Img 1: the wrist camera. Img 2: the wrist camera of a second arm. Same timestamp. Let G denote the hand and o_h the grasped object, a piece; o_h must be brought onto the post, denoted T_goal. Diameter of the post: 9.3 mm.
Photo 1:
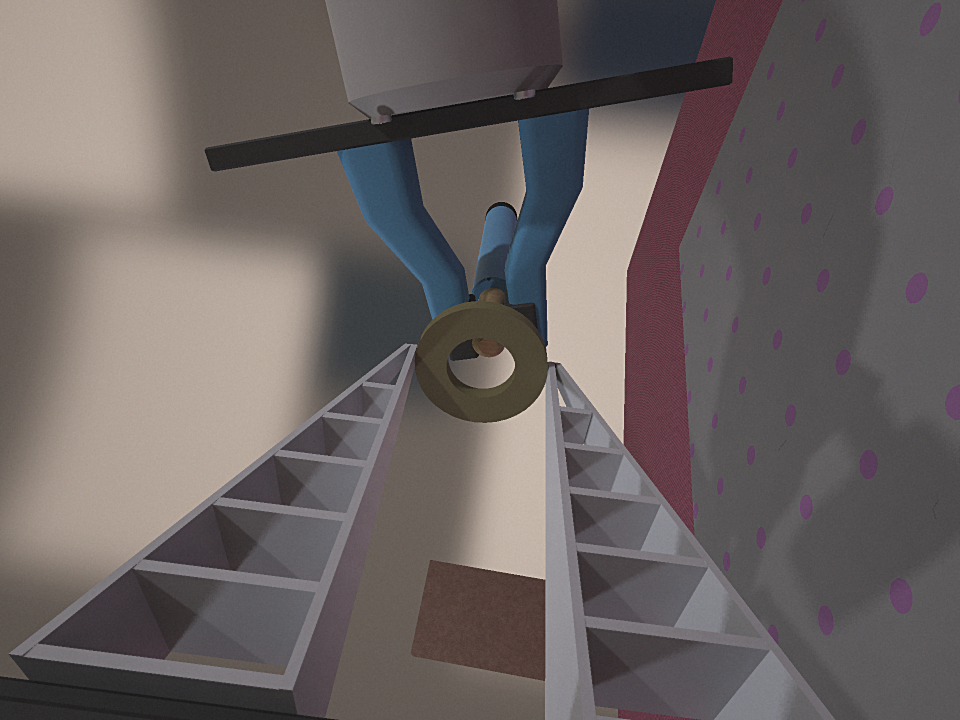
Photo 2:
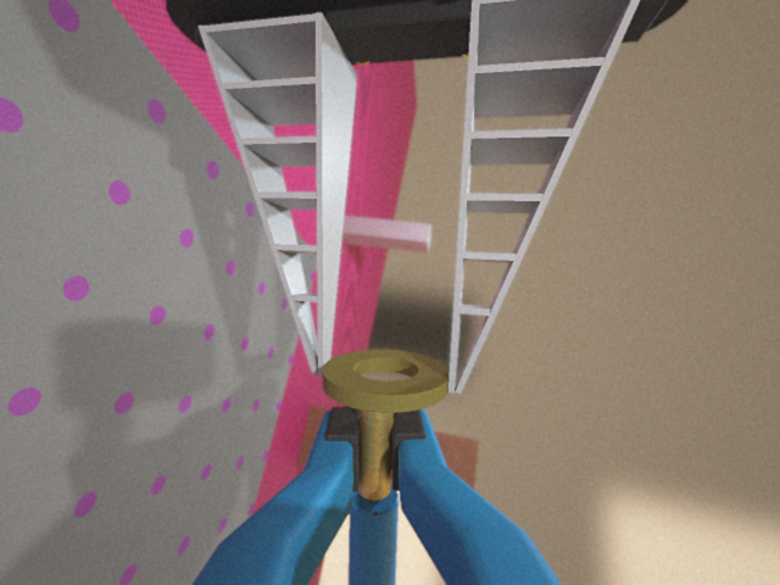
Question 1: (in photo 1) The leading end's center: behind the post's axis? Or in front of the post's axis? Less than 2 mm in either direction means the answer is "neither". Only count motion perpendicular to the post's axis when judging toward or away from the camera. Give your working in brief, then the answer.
Photo 1: leading end at (481, 360), post at (488, 346)
Photo 2: leading end at (385, 383), post at (377, 389)
Let g be the gap along the axis, d the offset away from photo 1's camera, and s the offset to the right in photo 1
s ≈ -1.3 mm
In photo 1 it looks 4.1 mm out along the axis: 0.48 g + 0.87 d + 0.01 s = 4.1
In photo 2 it looks 1.8 mm out along the axis: 0.92 g + 0.38 d + 0.09 s = 1.8
Solving: g = 0.2 mm, d = 4.6 mm
Answer: Behind

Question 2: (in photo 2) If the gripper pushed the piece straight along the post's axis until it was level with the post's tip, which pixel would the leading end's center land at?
(385, 384)

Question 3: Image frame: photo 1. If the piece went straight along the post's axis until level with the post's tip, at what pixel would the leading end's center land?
(482, 359)

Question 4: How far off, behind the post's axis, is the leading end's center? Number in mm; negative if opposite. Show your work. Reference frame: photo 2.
Photo 2: leading end at (385, 383), post at (377, 389)
Photo 1: leading end at (481, 360), post at (488, 346)
Let g be the gap along the axis, d the offset away from photo 2's camera, and s the offset to the right in photo 2
s ≈ 2.3 mm
In photo 2 it looks 1.8 mm out along the axis: 0.92 g + 0.4 d = 1.8
In photo 1 it looks 4.1 mm out along the axis: 0.48 g + 0.86 d + 0.18 s = 4.1
Solving: g = 0.1 mm, d = 4.2 mm
Answer: 4.2
